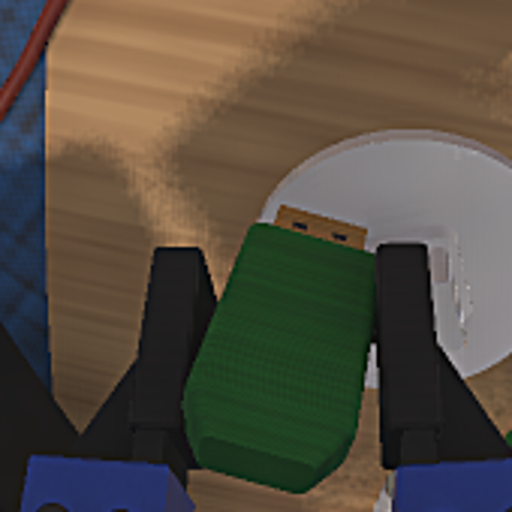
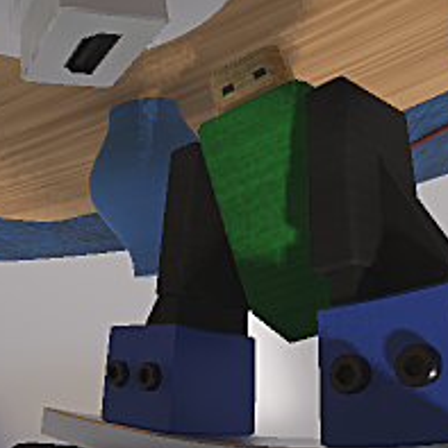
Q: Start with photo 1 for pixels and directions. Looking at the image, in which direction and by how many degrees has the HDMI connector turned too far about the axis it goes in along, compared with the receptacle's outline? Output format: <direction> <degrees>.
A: clockwise 29
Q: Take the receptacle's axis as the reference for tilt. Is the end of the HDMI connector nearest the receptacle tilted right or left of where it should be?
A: right
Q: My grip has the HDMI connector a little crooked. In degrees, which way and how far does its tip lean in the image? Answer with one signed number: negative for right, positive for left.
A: -6°
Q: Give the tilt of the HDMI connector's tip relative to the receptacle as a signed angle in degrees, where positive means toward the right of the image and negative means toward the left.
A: +6°
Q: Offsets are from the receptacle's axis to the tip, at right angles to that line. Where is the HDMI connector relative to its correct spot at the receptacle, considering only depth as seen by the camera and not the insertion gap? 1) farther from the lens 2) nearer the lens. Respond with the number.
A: 2
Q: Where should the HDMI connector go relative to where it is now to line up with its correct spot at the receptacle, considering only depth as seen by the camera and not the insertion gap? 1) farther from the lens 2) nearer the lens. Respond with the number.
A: 1
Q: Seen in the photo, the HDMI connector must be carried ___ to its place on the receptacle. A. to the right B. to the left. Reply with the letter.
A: A
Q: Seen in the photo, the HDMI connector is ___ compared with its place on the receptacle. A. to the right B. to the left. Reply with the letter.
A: B
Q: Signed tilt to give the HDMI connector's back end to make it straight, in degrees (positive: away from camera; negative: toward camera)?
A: -2°
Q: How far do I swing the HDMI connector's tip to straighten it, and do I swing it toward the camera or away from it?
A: 2°, away from the camera
